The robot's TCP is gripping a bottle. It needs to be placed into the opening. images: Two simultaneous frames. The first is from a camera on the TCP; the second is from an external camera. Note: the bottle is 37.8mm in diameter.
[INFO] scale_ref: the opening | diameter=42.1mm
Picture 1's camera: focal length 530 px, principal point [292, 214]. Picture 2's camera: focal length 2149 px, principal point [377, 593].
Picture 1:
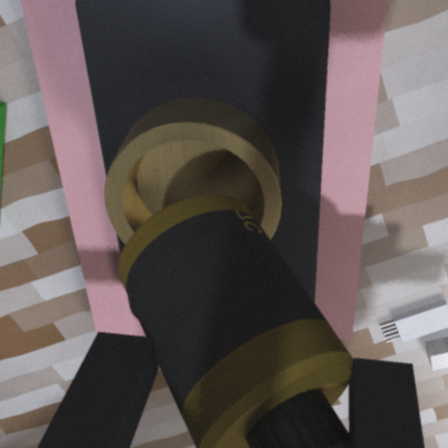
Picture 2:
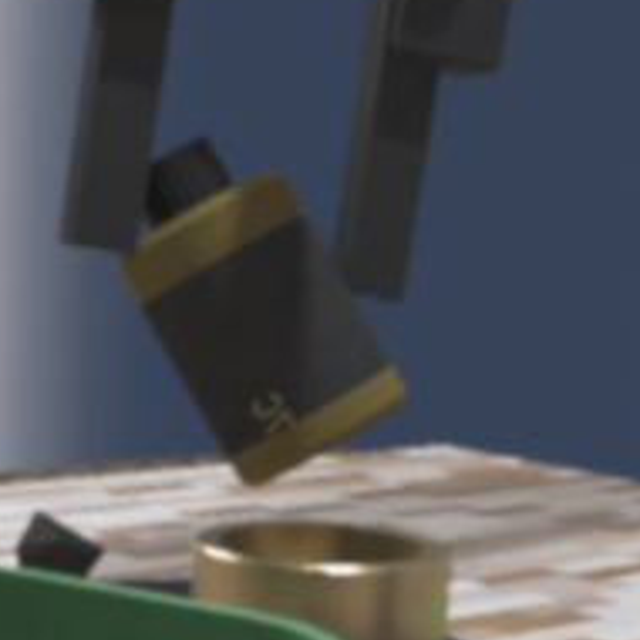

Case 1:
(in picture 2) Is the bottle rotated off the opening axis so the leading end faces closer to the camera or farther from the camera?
Closer
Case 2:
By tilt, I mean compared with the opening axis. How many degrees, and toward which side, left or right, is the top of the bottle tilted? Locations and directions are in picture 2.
32.6 degrees, left
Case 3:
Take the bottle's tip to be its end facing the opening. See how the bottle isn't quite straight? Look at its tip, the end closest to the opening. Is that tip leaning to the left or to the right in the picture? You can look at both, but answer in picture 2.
Right
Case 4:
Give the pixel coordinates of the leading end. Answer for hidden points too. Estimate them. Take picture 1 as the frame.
[186, 243]
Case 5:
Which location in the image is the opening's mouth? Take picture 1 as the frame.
[194, 205]
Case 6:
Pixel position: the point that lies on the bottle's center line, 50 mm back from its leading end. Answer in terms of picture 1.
[279, 405]
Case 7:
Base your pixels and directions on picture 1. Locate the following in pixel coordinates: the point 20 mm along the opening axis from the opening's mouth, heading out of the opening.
[186, 243]
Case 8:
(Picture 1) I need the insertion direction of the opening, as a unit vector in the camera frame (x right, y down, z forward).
[-0.06, -0.51, 0.86]
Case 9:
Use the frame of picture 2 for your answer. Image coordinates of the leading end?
[328, 445]
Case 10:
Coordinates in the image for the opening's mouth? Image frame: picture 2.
[323, 543]
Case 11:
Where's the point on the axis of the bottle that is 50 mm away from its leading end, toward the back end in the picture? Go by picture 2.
[202, 225]
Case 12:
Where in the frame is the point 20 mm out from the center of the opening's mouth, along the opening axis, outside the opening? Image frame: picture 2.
[328, 445]
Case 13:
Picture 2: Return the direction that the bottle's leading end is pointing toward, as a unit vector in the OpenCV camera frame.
[0.49, 0.86, 0.13]
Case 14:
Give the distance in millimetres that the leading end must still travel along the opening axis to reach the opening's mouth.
19.9 mm
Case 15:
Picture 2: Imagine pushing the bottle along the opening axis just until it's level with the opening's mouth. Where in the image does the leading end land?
[322, 542]
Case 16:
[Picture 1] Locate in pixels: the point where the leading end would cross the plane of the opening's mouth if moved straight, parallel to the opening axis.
[194, 206]
